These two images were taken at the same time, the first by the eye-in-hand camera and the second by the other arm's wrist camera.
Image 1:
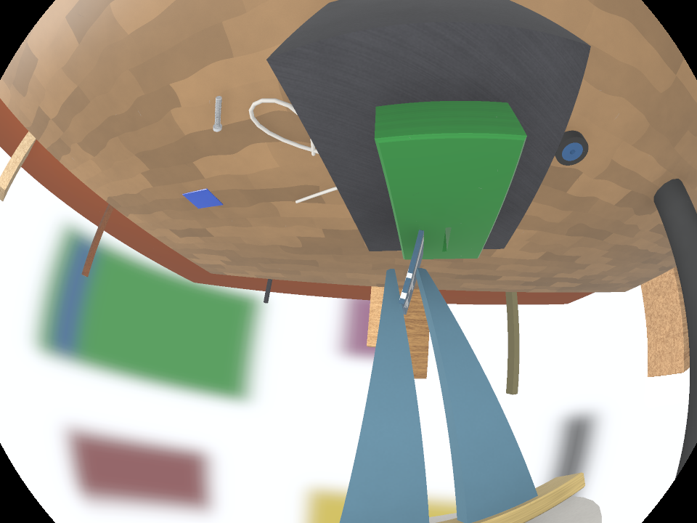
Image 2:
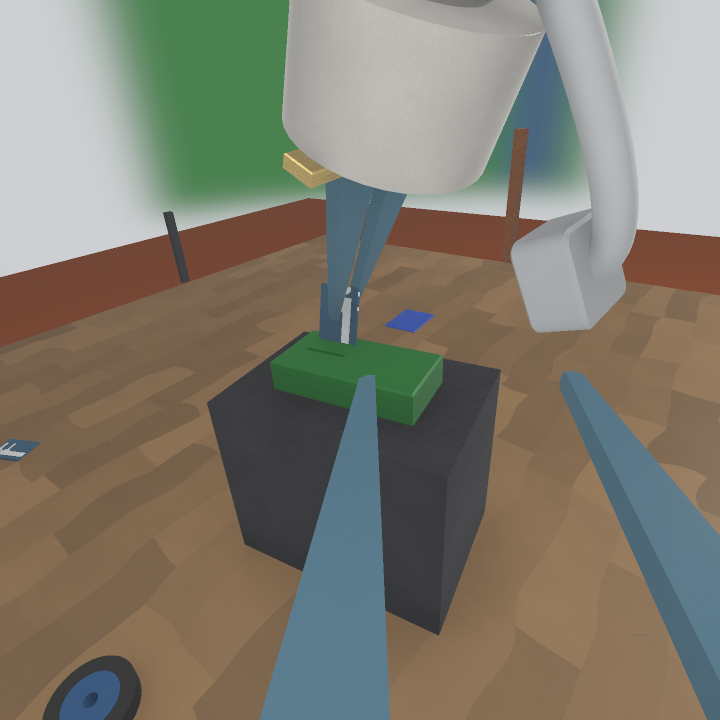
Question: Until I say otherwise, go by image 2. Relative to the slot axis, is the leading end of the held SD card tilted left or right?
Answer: left

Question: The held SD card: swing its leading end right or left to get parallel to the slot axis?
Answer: right

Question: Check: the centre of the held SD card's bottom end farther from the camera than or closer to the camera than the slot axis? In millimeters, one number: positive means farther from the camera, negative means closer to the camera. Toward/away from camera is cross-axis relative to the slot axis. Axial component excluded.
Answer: 9.3

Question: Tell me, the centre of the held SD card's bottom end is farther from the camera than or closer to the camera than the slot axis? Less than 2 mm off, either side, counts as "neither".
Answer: farther

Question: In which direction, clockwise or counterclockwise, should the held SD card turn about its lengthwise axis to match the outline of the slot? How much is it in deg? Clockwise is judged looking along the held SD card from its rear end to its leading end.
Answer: 1° counterclockwise

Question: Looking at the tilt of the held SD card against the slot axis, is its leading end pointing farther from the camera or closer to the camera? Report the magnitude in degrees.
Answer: 12° closer

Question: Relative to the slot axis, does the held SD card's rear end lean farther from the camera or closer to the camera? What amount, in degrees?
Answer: 12° farther

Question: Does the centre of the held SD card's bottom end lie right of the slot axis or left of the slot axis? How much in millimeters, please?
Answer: 7.4 mm right

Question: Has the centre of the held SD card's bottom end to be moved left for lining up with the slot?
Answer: yes

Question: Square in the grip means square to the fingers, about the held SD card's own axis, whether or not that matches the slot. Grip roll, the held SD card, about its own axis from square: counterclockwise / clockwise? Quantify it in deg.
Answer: 15° counterclockwise
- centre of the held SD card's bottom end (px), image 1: (421,242)
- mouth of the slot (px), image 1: (446,240)
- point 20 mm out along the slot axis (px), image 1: (448,282)
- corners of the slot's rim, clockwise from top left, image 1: (445,227), (451,227), (446,251), (442,251)
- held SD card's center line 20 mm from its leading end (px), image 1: (410,283)
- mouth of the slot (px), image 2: (325,352)
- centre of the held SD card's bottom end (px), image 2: (337,341)
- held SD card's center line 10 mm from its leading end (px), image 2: (338,324)
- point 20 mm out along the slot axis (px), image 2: (321,319)
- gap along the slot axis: 1.3 mm
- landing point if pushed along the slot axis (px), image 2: (337,343)
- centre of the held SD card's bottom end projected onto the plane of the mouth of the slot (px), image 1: (421,240)
